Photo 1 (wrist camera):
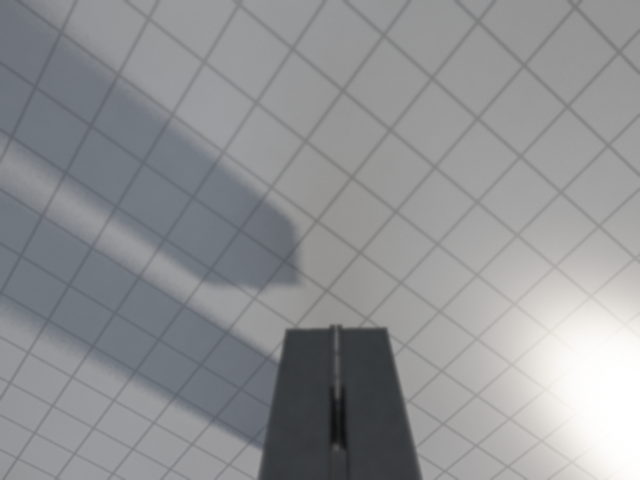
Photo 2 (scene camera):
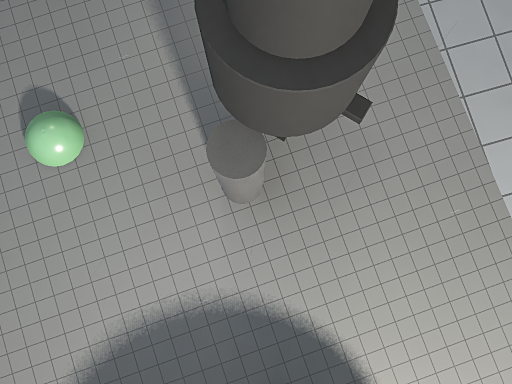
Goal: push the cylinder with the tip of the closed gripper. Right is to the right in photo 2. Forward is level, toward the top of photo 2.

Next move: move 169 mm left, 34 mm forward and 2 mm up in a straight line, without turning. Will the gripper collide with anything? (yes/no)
no
